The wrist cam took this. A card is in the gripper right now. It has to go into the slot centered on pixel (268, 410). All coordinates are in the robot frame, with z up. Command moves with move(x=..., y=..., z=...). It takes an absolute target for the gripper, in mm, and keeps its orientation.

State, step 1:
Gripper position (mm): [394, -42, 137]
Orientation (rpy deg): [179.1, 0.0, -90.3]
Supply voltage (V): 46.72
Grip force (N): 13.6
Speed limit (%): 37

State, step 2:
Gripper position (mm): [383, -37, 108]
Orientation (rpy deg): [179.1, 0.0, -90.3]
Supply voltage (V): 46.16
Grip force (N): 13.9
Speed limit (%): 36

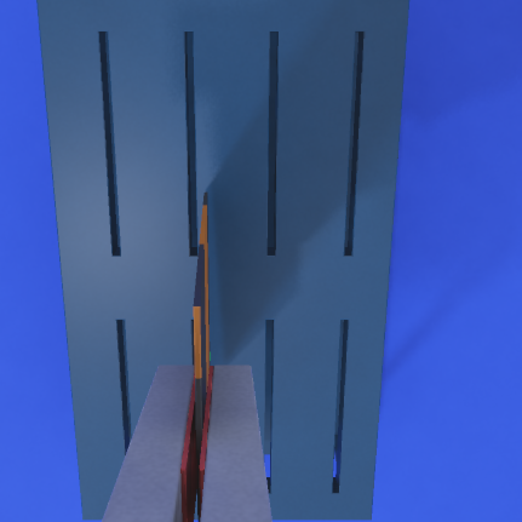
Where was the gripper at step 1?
[394, -42, 137]

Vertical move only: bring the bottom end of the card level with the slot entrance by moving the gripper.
move(x=383, y=-37, z=106)
